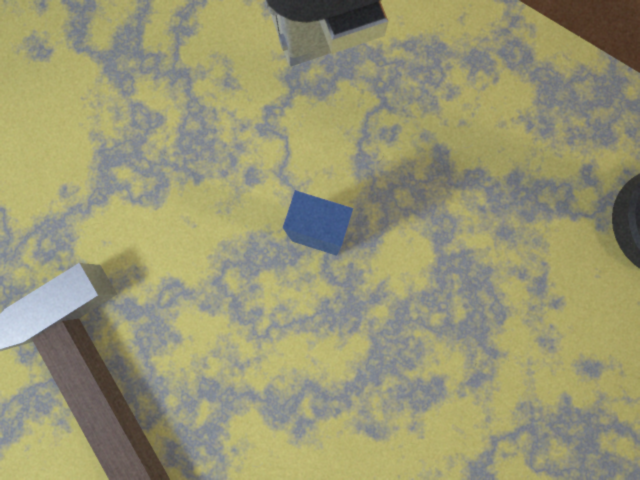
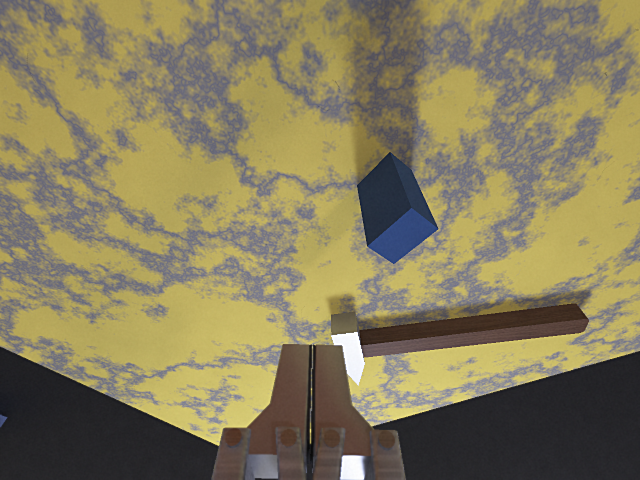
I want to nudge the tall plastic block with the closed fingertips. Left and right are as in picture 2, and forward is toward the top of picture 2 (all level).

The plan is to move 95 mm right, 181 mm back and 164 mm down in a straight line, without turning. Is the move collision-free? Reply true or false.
true
